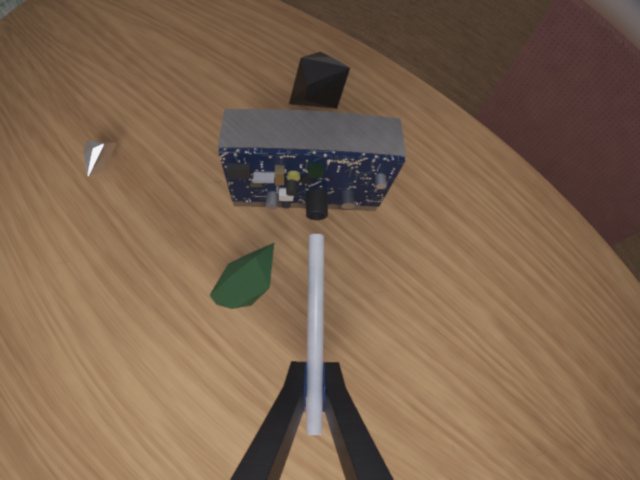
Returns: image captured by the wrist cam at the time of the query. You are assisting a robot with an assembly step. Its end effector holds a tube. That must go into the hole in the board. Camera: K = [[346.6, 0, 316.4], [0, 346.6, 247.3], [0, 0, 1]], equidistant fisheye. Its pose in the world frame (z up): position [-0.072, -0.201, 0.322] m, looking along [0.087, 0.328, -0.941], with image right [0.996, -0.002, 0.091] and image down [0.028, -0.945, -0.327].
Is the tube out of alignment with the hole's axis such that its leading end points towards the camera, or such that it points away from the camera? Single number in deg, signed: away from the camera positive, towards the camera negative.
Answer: -4

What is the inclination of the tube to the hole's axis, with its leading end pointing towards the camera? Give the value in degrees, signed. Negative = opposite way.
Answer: 4

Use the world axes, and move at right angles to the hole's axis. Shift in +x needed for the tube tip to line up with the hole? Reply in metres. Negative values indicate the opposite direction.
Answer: 0.0005

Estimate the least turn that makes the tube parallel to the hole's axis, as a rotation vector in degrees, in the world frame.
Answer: [-4, 0, 0]

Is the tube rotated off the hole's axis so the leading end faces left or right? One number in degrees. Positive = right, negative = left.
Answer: 1

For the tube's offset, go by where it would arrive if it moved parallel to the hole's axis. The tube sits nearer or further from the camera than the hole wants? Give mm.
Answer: Nearer, 2.9 mm.

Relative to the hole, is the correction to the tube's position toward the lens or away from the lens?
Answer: Away from the lens

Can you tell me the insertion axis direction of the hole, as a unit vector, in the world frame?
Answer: [0.00, 1.00, 0.00]

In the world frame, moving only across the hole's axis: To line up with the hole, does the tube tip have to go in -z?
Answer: yes
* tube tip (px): [316, 236]
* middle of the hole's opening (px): [316, 216]
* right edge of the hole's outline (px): [324, 216]
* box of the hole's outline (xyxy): [309, 213, 324, 219]
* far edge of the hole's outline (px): [316, 219]
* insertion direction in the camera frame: [0.00, -0.94, 0.33]
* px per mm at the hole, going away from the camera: 0.8
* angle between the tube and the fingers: 59 degrees
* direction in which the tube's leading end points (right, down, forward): [0.01, -0.97, 0.26]
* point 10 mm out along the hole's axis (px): [316, 233]
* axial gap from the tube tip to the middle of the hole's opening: 0.0124 m
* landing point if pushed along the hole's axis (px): [316, 213]
